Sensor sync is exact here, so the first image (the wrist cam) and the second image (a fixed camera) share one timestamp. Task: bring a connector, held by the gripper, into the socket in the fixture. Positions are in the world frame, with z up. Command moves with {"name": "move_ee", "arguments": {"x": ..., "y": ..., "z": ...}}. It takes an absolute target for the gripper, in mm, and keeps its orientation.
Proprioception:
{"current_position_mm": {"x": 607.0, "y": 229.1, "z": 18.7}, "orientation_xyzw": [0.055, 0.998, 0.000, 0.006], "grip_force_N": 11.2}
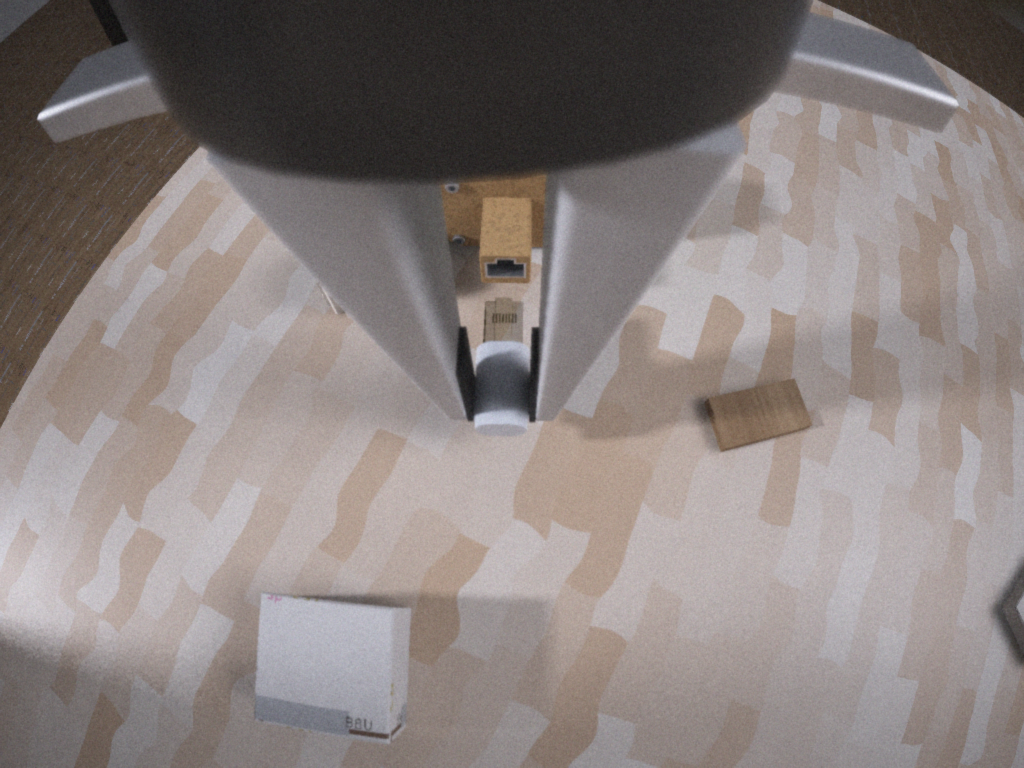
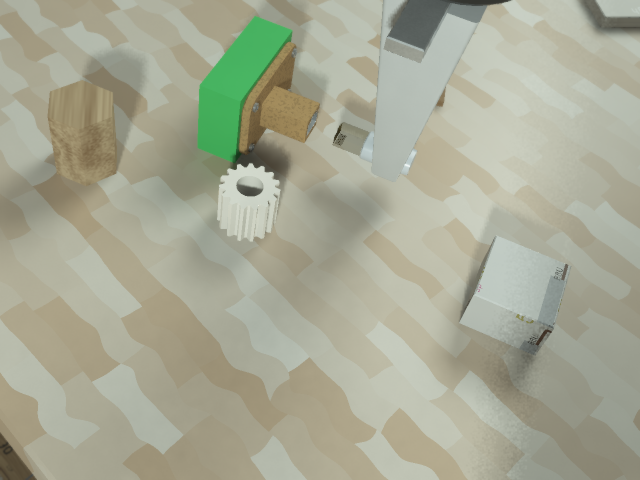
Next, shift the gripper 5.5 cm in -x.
{"name": "move_ee", "arguments": {"x": 552.0, "y": 229.1, "z": 18.7}}

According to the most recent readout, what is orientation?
[0.055, 0.998, 0.000, 0.006]
